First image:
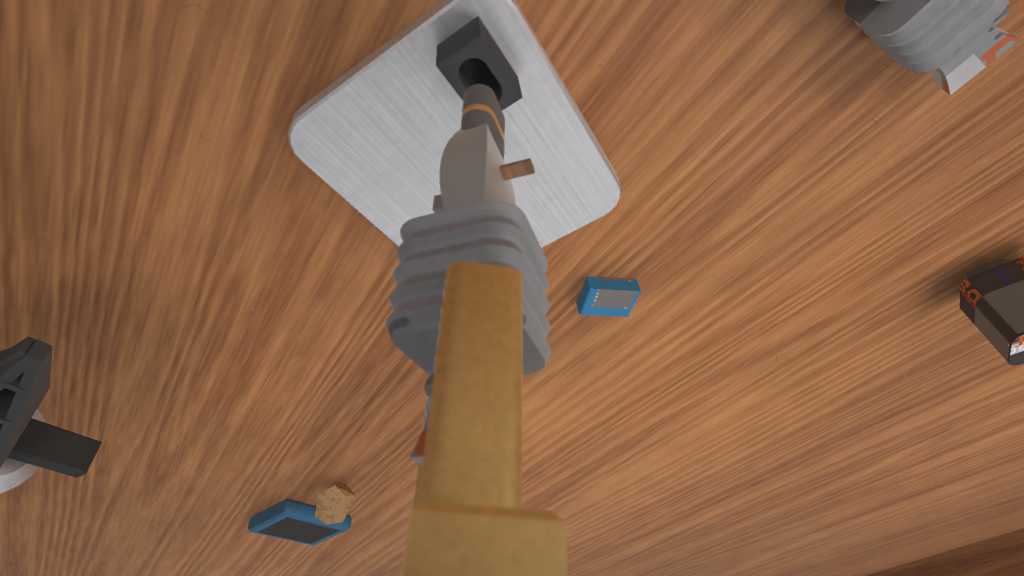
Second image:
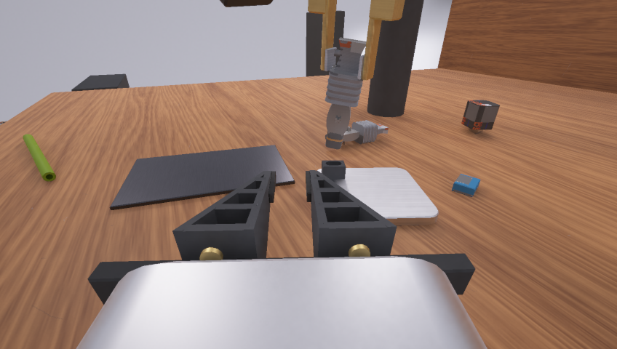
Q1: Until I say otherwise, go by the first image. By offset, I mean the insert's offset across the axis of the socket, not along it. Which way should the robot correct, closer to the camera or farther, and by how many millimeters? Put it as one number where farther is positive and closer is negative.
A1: +1 mm
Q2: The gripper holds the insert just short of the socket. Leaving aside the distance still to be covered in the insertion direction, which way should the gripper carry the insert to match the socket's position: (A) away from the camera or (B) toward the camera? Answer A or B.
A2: A
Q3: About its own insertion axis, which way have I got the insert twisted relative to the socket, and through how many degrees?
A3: Clockwise, through 13 degrees.
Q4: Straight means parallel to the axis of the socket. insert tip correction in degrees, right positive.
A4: -6
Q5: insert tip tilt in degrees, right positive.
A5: 6
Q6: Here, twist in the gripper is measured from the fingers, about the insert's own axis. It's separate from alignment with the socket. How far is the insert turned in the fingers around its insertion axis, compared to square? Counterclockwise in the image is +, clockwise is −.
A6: 30°
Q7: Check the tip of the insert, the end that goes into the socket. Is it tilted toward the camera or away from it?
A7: Toward the camera
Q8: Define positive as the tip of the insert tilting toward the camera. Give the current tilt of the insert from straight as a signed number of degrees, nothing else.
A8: 9
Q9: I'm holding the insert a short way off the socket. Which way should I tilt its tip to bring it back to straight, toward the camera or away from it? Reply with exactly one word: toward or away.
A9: away
